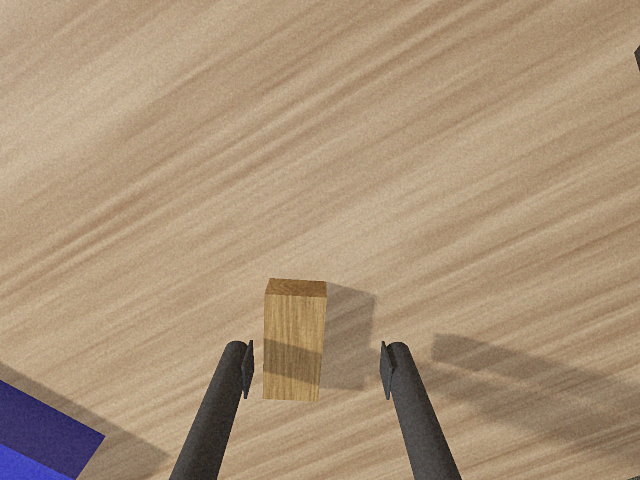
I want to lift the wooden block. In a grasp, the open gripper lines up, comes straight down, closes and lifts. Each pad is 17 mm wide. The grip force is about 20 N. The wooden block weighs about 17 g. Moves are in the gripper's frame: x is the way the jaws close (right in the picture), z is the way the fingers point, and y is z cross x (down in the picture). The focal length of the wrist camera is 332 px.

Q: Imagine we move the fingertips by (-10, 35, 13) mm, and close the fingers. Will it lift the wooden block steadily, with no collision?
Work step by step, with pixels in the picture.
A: Open fingertips: (243, 393) and (352, 394)
Their height above the table: 7 mm
Way in: clear.
The fingers overlap it by 10 mm from their tips.
Width at the pads: 27 mm
Once gripped, the pads press on it head-on.
Weight: about 17 g
Center of mass: (294, 340), 29 mm horizontally from the middle of where it's gripped
The pads can hold that.
Answer: Yes.
